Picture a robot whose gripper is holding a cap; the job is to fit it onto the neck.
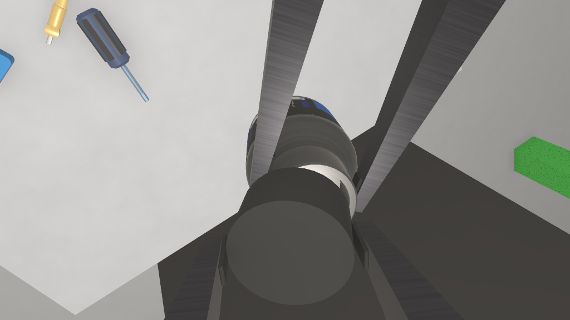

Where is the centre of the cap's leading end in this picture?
[295, 216]

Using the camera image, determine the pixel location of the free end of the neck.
[312, 205]

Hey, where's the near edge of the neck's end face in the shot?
[303, 166]

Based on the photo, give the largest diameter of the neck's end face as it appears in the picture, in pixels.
89

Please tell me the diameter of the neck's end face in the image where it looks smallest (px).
76

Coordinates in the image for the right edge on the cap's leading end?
[349, 208]

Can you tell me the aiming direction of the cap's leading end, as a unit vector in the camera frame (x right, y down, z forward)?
[0.11, -0.40, 0.91]

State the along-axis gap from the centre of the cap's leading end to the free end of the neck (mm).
6.9

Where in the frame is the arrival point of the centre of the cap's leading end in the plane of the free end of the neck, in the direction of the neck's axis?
[293, 207]

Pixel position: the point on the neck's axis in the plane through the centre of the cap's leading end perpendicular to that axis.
[314, 213]

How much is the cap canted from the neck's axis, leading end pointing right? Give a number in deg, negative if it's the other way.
11

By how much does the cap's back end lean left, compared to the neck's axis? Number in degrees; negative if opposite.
11

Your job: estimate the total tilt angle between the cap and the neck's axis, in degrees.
11
